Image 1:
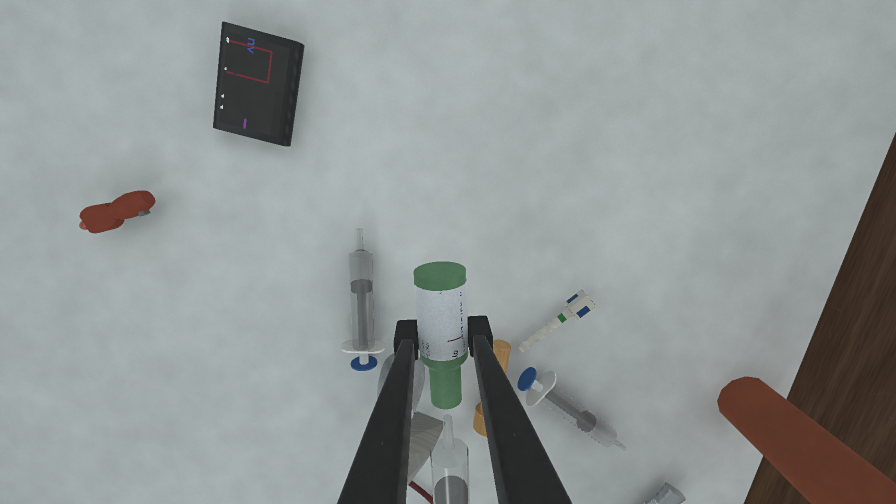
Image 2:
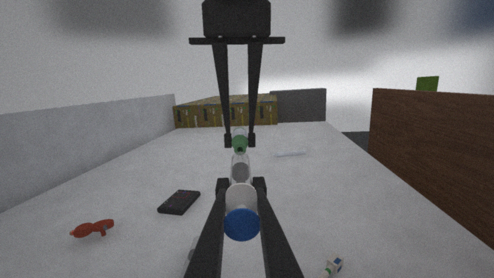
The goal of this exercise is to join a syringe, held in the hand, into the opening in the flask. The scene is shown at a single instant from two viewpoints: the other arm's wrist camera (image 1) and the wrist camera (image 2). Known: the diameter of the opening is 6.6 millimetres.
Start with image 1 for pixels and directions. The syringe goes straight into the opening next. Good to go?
Yes. It's lined up and straight, so push it straight in.
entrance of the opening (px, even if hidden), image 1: [446, 398]
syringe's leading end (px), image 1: [447, 417]
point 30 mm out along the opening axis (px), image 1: [449, 454]
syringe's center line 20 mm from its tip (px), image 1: [449, 453]
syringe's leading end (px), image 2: [240, 153]
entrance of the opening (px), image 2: [240, 149]
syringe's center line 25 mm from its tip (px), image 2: [240, 162]
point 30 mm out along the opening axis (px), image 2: [240, 160]
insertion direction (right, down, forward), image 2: [-0.04, -0.30, 0.95]
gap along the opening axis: 9.8 mm
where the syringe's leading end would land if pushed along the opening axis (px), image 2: [240, 149]
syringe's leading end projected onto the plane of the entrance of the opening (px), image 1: [446, 398]

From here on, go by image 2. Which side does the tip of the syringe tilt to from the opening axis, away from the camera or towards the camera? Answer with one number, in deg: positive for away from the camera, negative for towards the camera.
0
